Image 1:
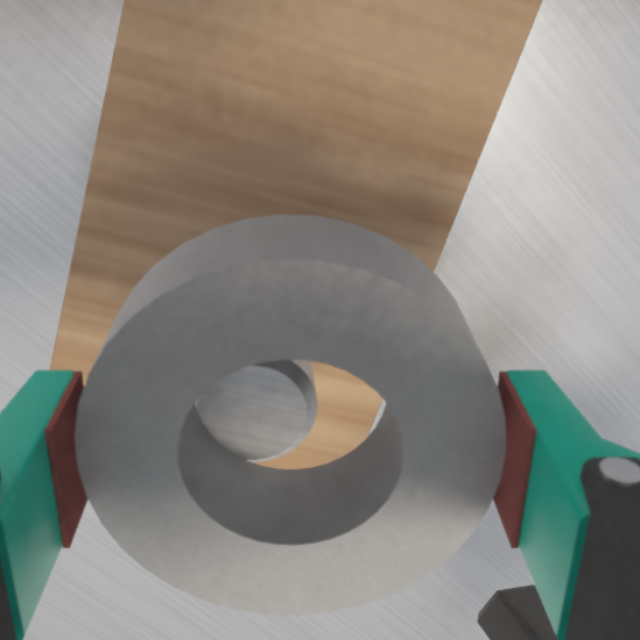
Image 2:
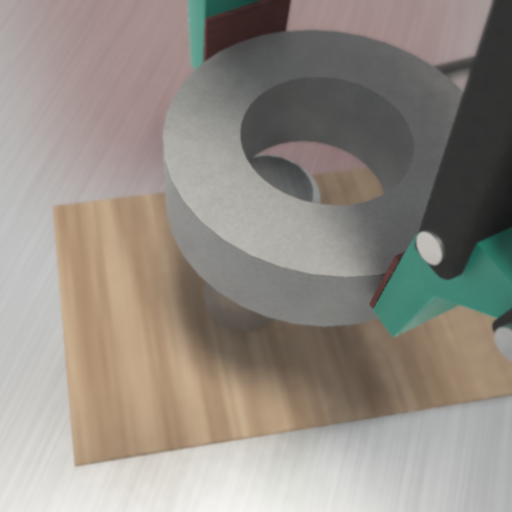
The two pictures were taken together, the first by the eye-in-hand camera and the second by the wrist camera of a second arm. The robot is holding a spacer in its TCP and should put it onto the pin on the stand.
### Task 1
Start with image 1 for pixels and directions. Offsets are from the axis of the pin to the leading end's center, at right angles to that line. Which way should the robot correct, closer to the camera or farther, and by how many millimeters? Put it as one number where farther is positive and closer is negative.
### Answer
+5.4 mm

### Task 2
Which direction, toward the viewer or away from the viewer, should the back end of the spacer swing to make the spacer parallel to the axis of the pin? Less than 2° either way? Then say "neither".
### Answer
neither

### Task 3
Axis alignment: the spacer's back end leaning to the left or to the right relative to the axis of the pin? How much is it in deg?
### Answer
left, 2.8°

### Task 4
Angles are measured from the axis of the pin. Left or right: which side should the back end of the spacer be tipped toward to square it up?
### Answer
Right
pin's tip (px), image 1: (251, 414)
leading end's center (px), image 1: (290, 389)
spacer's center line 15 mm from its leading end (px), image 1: (290, 444)
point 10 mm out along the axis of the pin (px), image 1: (251, 449)
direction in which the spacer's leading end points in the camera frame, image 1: [0.00, -0.41, 0.91]
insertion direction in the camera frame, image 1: [-0.05, -0.39, 0.92]
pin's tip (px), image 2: (270, 189)
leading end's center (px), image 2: (309, 198)
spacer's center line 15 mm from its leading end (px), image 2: (322, 149)
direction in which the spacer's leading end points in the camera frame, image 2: [0.01, 0.51, 0.86]
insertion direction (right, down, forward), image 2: [-0.03, 0.47, 0.88]
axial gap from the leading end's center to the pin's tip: 0.0017 m
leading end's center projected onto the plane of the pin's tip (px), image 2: (307, 202)
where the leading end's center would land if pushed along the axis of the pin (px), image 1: (290, 384)

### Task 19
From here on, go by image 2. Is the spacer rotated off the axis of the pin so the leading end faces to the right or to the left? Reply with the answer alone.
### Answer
right

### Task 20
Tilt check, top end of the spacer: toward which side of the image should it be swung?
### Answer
Right

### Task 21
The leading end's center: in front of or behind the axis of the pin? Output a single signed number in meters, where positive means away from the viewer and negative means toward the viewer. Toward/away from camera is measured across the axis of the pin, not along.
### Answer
-0.0008
